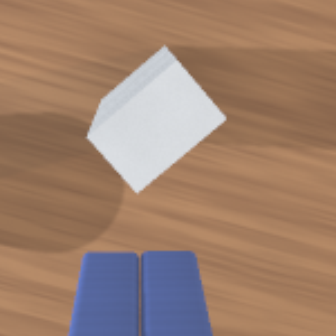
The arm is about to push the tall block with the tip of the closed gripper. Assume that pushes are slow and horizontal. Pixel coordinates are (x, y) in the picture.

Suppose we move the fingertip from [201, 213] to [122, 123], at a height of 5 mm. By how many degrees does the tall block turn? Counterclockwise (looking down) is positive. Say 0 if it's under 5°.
-41
